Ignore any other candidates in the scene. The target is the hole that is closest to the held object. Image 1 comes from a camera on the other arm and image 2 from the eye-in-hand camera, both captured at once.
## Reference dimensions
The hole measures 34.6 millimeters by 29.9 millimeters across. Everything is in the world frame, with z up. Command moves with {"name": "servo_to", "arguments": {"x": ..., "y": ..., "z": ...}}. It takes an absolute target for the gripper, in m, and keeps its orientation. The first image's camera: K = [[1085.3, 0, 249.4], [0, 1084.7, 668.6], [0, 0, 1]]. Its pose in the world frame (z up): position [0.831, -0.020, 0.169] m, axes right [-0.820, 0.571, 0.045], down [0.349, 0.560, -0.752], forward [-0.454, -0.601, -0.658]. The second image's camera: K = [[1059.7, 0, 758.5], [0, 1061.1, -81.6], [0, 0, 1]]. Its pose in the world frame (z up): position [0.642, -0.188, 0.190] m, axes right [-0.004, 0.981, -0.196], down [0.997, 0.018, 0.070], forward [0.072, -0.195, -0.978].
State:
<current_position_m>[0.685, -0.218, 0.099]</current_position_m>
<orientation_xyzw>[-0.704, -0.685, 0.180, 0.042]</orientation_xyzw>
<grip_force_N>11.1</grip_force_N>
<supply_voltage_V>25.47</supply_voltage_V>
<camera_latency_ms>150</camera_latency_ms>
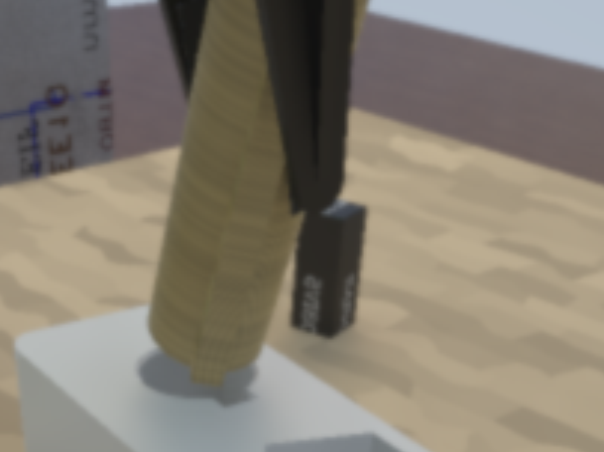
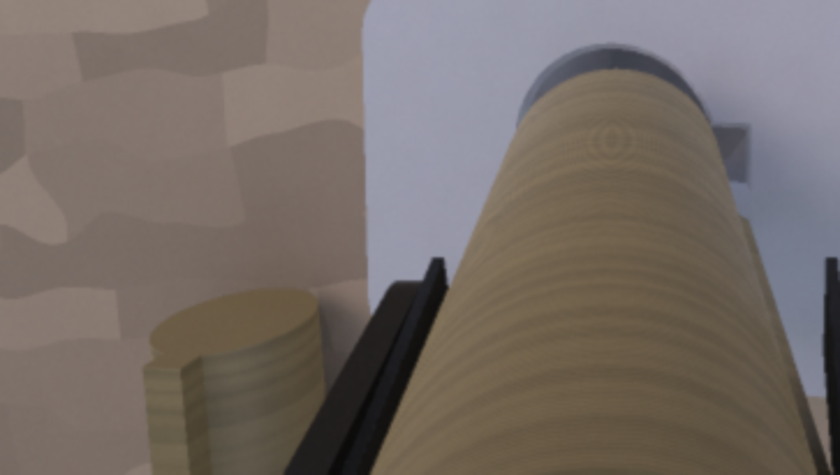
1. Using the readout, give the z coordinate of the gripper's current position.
0.099
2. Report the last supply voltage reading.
25.47 V
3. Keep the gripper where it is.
{"name": "servo_to", "arguments": {"x": 0.685, "y": -0.218, "z": 0.099}}
